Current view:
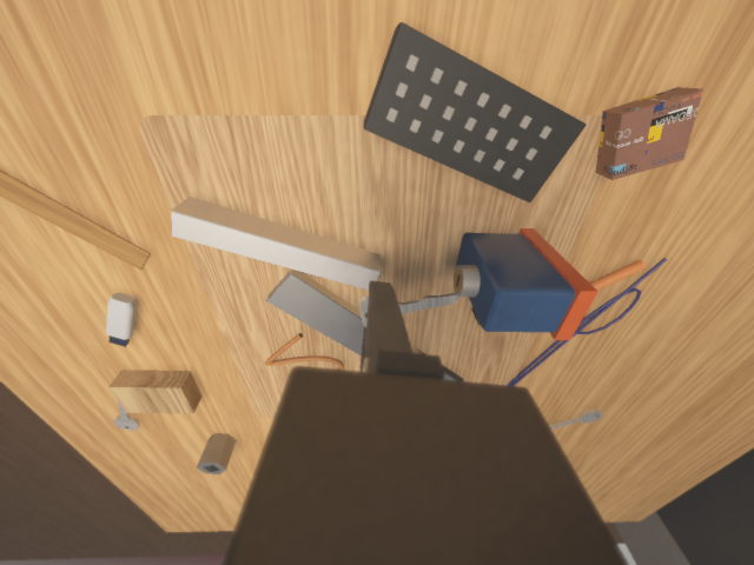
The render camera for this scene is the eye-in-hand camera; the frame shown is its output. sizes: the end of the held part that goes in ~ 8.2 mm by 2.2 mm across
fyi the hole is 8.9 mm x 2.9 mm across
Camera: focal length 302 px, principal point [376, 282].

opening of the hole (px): [458, 280]
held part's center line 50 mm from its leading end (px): [369, 313]
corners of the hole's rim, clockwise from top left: [459, 273], [460, 275], [457, 288], [456, 285]
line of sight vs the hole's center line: 72°
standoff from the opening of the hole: 2.6 mm
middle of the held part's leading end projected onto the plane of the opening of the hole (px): [462, 295]
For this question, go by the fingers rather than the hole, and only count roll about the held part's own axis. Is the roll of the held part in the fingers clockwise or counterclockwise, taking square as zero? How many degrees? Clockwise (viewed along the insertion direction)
Can't tell exactly from this view: somewhere between 13° clockwise and 25° counterclockwise. I'd look again from closer, or from another side.
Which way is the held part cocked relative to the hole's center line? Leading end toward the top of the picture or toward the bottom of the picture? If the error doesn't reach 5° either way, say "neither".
up
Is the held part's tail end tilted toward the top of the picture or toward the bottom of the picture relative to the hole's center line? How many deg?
down, 12°
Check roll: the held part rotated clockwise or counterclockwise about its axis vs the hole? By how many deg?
Unclear from this view: probably between 14° clockwise and 24° counterclockwise. I'd look again from closer, or from another side.
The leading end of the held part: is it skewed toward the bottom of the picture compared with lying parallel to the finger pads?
no
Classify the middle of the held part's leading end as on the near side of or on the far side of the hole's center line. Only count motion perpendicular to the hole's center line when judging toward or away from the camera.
near side
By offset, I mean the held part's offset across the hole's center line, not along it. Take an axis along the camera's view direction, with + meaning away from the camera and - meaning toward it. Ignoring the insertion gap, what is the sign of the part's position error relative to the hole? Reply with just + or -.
-
